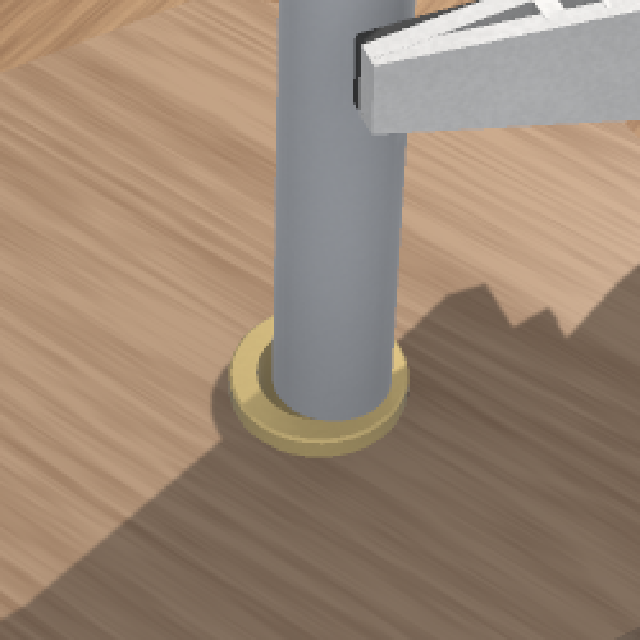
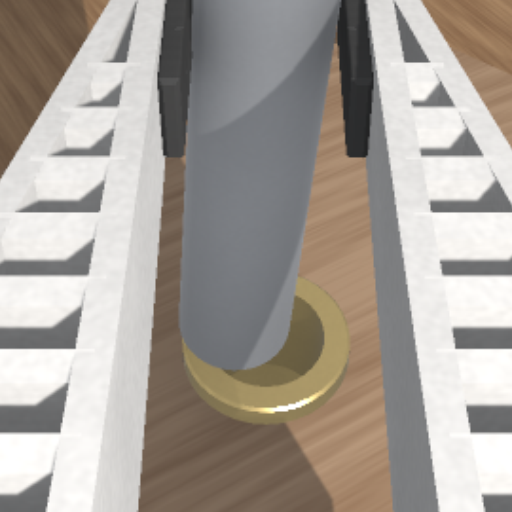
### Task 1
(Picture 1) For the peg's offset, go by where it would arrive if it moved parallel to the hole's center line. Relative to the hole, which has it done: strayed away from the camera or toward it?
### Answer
toward
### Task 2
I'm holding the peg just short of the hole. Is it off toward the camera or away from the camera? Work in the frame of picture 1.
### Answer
It's off toward the camera.
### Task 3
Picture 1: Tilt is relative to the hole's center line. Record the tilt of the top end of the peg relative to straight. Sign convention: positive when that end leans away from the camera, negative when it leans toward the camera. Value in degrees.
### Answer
5°
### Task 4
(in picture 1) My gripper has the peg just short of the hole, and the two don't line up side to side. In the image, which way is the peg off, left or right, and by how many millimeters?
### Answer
Right, 1.8 mm
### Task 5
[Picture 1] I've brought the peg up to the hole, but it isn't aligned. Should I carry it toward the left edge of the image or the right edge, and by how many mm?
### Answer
The left edge, 1.8 mm
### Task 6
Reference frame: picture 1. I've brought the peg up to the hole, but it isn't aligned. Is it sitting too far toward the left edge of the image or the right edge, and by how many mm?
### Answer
The right edge, 1.8 mm
